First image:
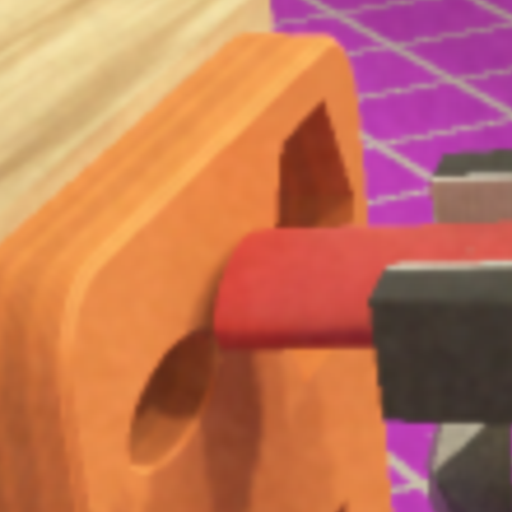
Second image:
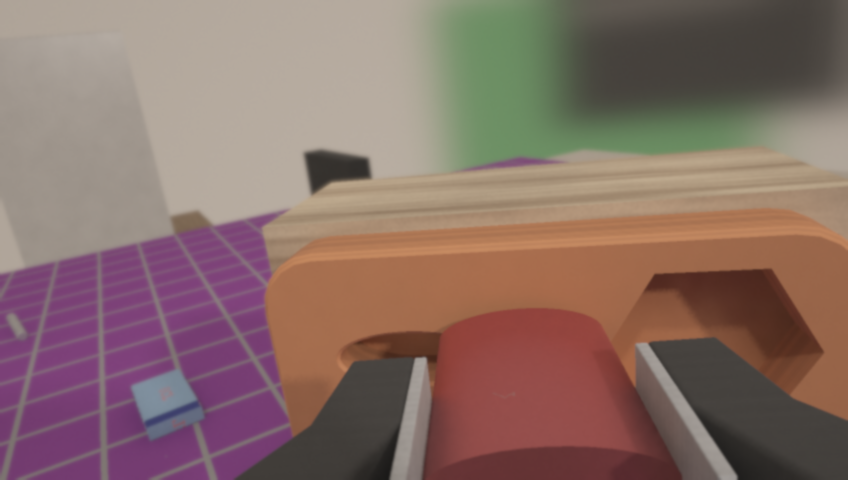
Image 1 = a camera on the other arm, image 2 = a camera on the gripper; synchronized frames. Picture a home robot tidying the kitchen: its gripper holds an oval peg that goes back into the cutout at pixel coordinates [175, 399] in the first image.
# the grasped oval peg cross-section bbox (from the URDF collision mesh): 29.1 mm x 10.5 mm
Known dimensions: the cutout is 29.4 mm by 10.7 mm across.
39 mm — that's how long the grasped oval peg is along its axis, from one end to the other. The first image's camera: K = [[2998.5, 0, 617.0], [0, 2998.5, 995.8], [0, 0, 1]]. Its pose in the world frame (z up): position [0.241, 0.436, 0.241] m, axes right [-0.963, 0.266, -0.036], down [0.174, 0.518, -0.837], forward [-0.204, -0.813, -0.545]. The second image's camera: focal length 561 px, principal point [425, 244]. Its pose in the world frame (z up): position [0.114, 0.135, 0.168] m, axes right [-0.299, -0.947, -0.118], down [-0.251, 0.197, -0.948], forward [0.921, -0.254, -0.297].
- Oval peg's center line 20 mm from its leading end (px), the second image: [531, 395]
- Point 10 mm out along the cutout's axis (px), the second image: [400, 388]
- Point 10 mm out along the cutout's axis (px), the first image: [260, 403]
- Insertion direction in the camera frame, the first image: [-0.98, -0.09, 0.20]

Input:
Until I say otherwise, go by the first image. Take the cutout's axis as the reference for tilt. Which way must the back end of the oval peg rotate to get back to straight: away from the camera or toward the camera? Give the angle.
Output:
Toward the camera, 5°

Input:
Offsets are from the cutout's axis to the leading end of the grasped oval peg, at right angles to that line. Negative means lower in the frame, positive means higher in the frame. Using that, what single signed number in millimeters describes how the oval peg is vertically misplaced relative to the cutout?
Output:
+12.7 mm

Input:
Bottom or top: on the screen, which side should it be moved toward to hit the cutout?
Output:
bottom
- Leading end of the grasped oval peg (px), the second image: [520, 335]
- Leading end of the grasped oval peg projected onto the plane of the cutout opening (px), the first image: [229, 288]
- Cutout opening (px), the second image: [411, 359]

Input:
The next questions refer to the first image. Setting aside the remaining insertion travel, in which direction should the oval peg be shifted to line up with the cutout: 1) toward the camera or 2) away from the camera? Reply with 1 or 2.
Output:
1

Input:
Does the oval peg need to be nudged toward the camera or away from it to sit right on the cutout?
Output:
Toward it
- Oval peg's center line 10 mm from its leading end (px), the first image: [326, 287]
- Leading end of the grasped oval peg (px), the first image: [243, 289]
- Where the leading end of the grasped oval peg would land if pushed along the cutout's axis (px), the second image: [520, 331]
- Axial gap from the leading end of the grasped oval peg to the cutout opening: 1.6 mm

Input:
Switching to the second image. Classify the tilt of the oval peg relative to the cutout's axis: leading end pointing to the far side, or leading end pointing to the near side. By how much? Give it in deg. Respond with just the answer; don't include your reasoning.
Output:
3° to the far side

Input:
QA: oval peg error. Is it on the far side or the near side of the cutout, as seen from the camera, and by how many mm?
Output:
Near side, 11.2 mm

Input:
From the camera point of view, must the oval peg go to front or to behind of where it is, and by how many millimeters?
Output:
To behind, 11.2 mm
